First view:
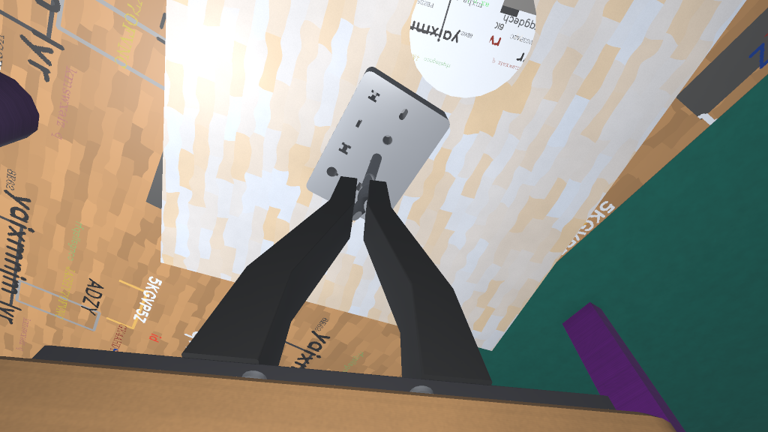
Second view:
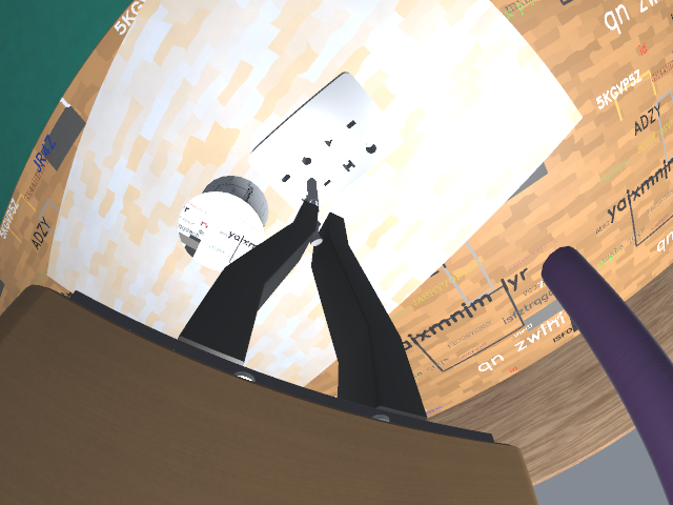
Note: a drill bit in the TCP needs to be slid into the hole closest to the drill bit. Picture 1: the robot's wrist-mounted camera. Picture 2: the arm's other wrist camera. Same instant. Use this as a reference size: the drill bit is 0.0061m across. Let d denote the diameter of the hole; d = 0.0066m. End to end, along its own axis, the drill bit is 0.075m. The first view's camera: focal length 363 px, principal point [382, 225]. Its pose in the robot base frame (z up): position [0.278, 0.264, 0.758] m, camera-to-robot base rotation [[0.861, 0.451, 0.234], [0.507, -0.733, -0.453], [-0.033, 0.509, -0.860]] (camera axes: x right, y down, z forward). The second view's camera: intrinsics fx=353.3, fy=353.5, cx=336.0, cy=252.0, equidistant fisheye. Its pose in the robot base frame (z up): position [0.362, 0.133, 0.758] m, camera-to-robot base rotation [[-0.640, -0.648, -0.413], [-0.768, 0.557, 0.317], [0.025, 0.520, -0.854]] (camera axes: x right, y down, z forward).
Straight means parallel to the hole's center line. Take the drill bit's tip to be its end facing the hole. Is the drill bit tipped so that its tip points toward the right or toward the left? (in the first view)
Its tip points toward the right.
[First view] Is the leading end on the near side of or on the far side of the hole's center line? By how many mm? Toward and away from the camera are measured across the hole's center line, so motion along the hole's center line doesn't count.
Near side, 0.5 mm
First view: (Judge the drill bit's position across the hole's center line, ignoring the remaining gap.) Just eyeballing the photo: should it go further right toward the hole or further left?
It should go further right.
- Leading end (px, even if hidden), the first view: [377, 157]
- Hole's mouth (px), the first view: [387, 140]
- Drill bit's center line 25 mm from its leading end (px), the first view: [371, 173]
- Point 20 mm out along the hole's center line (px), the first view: [387, 149]
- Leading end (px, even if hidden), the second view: [311, 181]
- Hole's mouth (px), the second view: [306, 160]
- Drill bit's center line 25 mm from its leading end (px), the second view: [312, 197]
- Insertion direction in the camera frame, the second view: [-0.02, -0.52, 0.85]
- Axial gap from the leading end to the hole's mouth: 39.0 mm
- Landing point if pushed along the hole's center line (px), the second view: [313, 164]
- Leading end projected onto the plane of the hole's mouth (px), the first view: [379, 138]
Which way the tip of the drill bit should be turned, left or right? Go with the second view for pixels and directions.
It should be turned to the right.
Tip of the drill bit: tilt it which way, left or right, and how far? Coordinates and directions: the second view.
4° to the right
